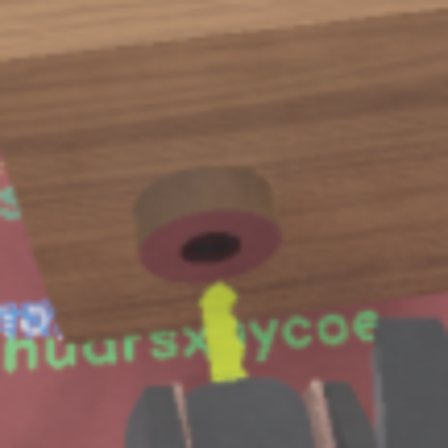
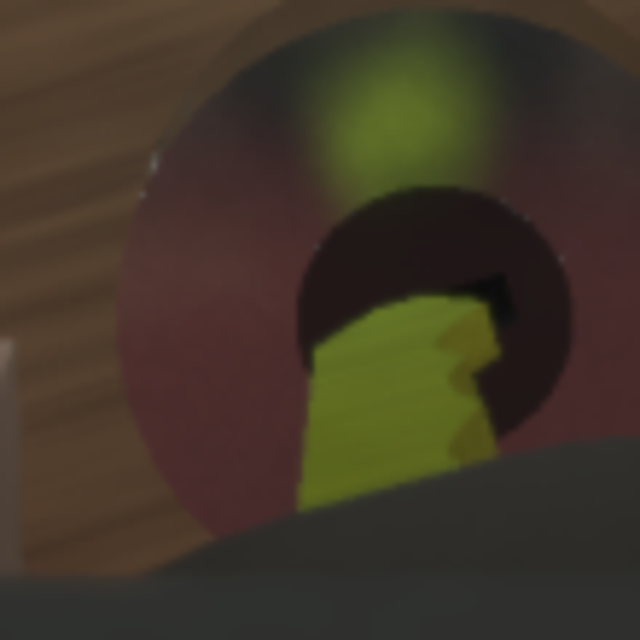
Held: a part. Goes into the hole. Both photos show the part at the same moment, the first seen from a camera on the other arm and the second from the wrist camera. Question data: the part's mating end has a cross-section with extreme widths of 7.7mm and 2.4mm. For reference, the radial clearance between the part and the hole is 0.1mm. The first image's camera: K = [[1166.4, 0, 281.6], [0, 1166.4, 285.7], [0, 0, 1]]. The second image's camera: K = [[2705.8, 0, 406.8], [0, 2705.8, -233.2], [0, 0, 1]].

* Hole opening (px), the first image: [210, 248]
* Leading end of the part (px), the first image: [217, 287]
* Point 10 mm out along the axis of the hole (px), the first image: [217, 288]
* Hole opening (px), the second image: [434, 320]
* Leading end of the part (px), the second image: [408, 328]
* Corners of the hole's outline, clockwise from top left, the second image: [349, 318], [503, 272], [520, 322], [366, 369]
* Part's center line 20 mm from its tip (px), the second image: [406, 509]
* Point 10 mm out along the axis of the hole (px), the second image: [436, 393]
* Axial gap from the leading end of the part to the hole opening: 12 mm
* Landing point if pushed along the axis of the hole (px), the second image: [408, 247]
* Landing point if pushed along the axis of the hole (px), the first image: [209, 239]

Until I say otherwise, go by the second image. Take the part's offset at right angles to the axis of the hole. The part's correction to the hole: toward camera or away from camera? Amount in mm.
Away from camera, 4 mm.

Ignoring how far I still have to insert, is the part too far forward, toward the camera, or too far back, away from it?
It's too far forward.

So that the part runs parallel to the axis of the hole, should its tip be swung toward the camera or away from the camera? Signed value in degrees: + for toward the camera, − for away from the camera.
-0.3

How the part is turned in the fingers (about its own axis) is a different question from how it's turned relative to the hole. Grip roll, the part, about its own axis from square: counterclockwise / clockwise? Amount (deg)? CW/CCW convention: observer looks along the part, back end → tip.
Counterclockwise, 16.2°
